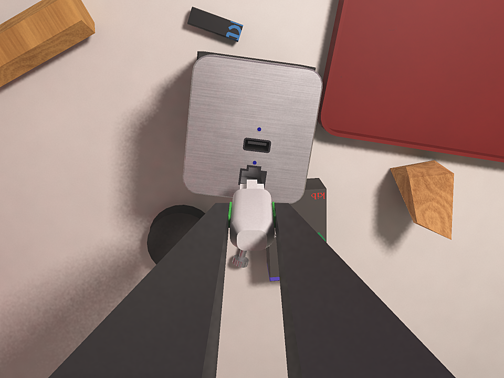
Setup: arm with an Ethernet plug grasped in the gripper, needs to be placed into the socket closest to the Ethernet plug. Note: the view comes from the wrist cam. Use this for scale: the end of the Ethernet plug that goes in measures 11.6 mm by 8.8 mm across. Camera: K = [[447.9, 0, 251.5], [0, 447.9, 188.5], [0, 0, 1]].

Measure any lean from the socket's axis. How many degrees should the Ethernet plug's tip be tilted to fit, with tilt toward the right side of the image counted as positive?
-3°
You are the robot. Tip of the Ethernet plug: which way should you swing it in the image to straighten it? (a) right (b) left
b
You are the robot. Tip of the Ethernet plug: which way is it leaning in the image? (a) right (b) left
a
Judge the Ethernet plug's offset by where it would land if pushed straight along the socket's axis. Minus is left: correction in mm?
1.2 mm
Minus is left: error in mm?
-1.2 mm
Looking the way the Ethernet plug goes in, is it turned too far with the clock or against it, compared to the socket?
Against it
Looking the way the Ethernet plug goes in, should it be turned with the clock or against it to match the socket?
With it
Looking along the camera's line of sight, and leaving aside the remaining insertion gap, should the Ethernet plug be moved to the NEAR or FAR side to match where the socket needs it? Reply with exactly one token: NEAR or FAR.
NEAR
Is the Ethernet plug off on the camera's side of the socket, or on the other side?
the other side
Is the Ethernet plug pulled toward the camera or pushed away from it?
pushed
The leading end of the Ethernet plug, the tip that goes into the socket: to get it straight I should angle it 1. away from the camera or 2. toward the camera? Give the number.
1
